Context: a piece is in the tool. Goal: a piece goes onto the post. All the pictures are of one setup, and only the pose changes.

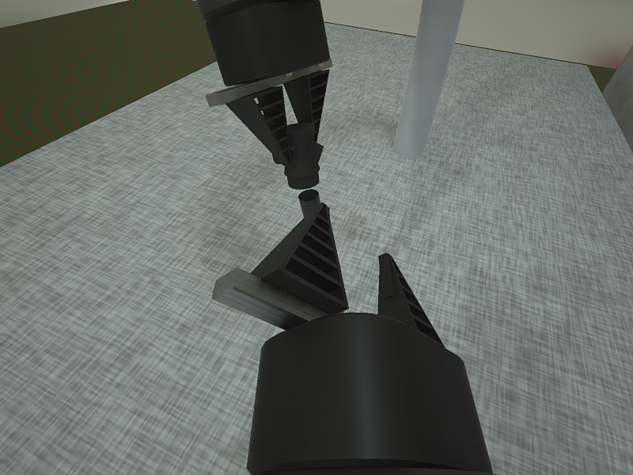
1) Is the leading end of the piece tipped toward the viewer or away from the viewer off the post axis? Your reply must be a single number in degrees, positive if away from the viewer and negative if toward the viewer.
-7

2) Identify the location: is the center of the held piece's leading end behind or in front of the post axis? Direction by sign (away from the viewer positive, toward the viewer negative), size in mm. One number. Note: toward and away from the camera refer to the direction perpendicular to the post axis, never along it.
-1.8

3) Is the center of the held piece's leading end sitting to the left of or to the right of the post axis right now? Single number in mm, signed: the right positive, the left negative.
-1.1
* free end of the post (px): (308, 195)
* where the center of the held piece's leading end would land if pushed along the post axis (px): (307, 196)

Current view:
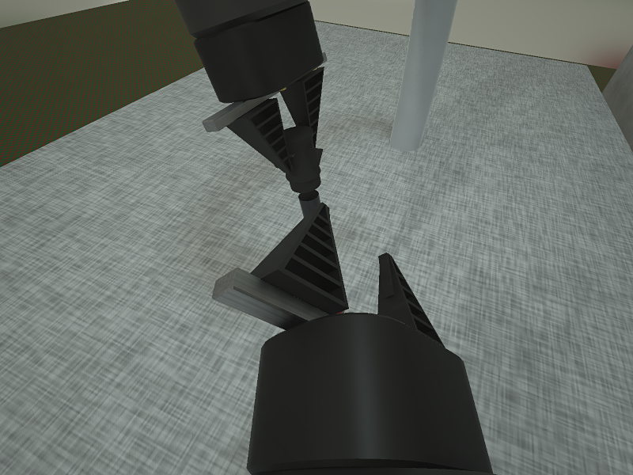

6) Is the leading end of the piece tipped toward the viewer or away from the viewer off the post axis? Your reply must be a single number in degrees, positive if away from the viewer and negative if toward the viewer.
0

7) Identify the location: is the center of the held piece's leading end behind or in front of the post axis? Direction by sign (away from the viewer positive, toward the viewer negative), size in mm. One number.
0.0

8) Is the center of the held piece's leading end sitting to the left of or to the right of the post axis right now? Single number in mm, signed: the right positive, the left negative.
0.0
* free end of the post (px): (308, 195)
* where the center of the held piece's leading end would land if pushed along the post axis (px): (308, 195)

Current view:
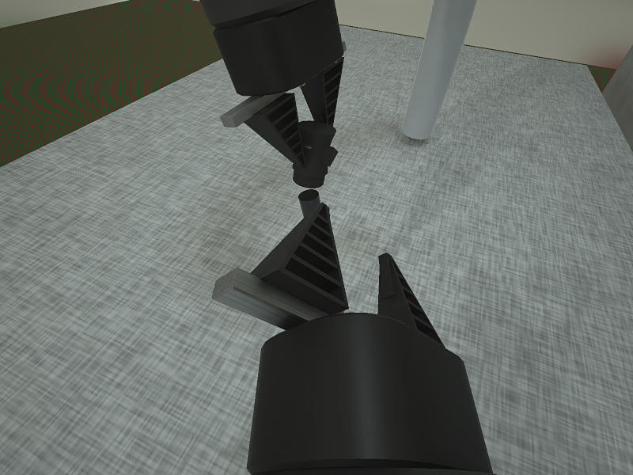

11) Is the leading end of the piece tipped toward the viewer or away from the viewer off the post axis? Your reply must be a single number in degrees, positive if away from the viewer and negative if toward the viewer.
-1

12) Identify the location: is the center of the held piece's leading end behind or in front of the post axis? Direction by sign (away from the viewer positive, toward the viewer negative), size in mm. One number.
-1.8

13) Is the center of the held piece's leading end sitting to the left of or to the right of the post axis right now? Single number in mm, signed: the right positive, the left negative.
2.2
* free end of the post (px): (308, 195)
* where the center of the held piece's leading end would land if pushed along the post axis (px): (311, 195)

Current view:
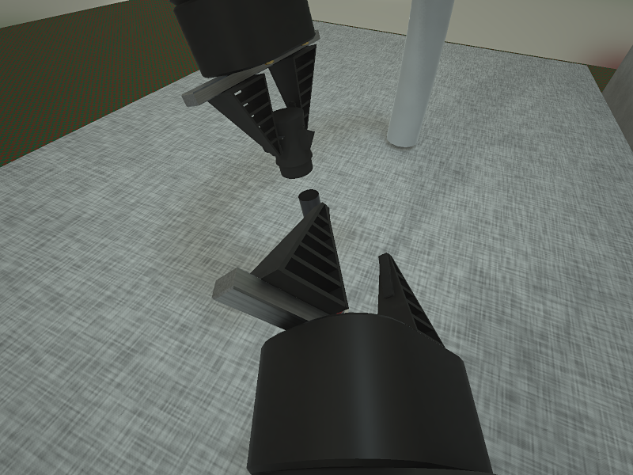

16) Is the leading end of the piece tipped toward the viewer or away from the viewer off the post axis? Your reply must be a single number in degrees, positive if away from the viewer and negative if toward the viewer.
0

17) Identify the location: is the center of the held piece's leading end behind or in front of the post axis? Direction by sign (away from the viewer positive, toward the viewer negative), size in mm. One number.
-4.1

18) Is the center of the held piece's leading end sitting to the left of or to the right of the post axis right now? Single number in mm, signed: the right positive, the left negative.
-3.7
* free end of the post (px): (308, 195)
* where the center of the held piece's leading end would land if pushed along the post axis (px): (304, 199)

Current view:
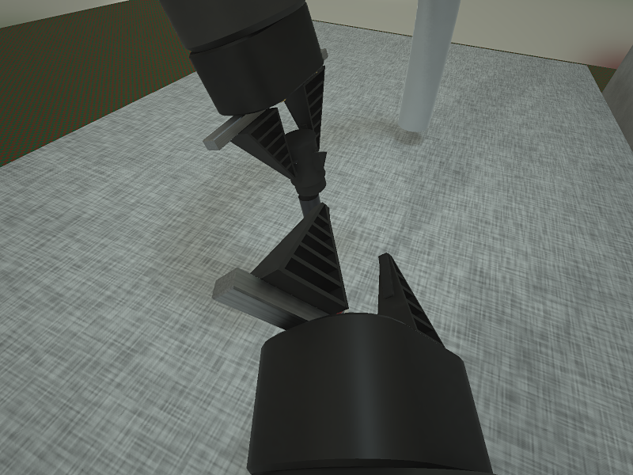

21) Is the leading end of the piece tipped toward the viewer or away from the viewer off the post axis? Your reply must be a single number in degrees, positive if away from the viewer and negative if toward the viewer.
4

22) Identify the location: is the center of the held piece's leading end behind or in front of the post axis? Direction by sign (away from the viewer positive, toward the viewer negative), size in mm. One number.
-2.8

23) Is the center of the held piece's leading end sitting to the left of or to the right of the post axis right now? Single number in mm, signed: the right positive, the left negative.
3.3
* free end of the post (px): (308, 195)
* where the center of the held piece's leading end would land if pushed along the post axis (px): (313, 196)

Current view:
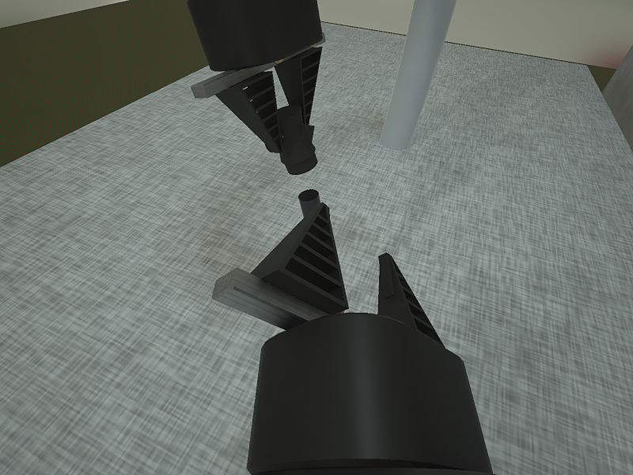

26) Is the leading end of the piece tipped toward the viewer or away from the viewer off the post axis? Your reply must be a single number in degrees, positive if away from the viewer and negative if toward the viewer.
-1

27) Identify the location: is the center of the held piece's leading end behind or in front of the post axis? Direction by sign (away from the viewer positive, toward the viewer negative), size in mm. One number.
1.5

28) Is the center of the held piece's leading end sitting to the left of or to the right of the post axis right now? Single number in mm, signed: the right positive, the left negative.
0.8
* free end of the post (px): (308, 195)
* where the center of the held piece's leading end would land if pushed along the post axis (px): (309, 193)

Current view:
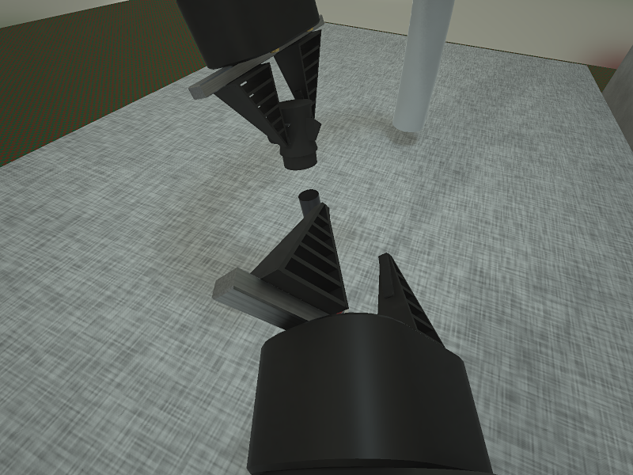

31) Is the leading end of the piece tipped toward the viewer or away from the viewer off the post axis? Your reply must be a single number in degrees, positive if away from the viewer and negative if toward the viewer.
-7

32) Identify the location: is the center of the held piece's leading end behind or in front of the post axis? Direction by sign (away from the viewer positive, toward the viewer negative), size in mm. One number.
-6.3
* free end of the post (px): (308, 195)
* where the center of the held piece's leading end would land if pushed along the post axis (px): (309, 199)

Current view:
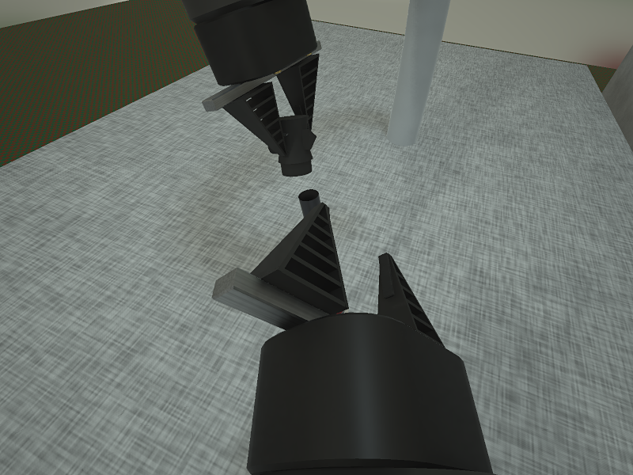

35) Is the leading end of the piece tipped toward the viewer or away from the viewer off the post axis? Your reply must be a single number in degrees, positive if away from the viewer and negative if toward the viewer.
-14

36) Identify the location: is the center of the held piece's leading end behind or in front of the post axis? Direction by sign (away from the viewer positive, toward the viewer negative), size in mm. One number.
10.3

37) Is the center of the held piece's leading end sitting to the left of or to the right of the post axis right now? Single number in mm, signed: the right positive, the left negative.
-4.1
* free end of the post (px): (308, 195)
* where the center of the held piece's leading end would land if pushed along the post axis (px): (301, 189)
